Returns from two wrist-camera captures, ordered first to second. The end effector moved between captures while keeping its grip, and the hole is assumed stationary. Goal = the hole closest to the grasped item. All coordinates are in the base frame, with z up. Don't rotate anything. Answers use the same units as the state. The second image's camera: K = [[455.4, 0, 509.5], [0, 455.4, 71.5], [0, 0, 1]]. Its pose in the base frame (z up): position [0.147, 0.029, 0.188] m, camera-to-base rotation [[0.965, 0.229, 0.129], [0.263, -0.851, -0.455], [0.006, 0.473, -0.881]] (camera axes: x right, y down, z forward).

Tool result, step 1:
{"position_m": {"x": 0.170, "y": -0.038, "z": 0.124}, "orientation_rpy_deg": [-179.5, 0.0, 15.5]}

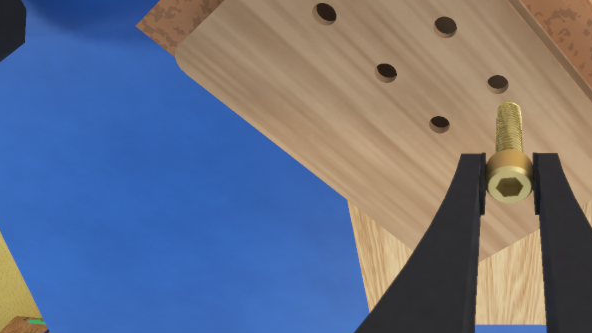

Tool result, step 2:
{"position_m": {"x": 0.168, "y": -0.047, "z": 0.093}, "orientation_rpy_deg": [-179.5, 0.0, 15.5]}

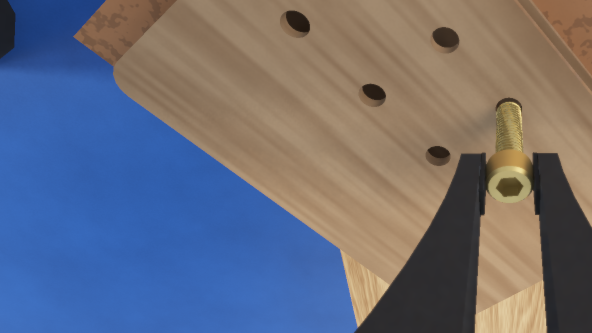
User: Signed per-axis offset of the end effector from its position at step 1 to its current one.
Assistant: {"x": -0.002, "y": -0.009, "z": -0.031}
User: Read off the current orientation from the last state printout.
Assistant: [-179.5, 0.0, 15.5]
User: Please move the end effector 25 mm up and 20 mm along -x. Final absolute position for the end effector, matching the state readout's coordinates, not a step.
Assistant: {"x": 0.148, "y": -0.047, "z": 0.118}
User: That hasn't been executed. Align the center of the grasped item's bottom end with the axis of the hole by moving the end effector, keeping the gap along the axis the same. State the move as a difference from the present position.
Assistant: {"x": 0.000, "y": 0.001, "z": 0.000}
